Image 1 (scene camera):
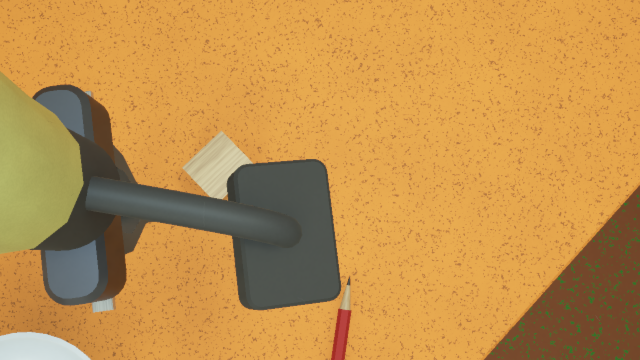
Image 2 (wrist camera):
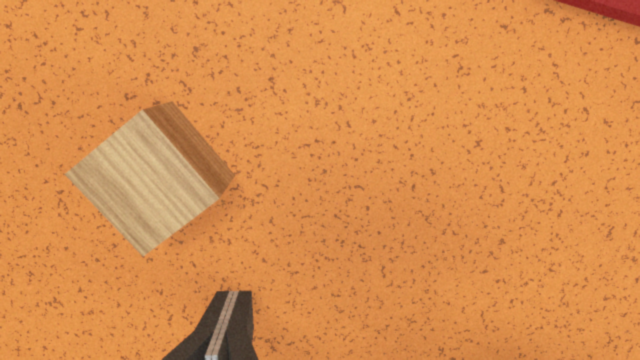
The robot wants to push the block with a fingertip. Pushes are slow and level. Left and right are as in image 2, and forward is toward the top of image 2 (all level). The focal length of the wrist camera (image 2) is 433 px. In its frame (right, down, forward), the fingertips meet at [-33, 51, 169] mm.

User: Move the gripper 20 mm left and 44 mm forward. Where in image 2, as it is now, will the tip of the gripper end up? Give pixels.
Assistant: [173, 202]

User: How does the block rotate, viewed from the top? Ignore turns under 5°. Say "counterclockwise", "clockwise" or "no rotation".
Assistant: clockwise
